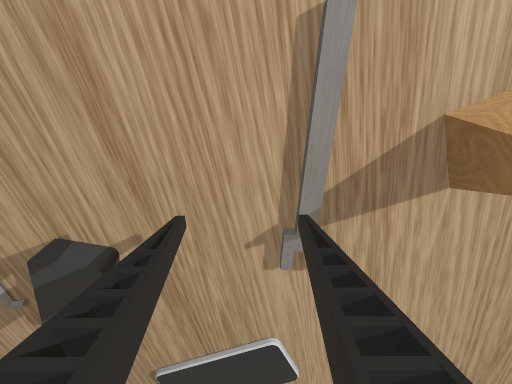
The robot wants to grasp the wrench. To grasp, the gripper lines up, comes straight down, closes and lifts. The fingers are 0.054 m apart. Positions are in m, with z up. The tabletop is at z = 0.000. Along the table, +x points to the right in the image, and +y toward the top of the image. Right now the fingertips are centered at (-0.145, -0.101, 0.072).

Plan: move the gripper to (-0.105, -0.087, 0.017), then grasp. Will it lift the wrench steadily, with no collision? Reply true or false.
false

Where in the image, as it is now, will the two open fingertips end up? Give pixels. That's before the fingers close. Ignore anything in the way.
(265, 157) and (348, 156)

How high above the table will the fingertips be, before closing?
0.017 m
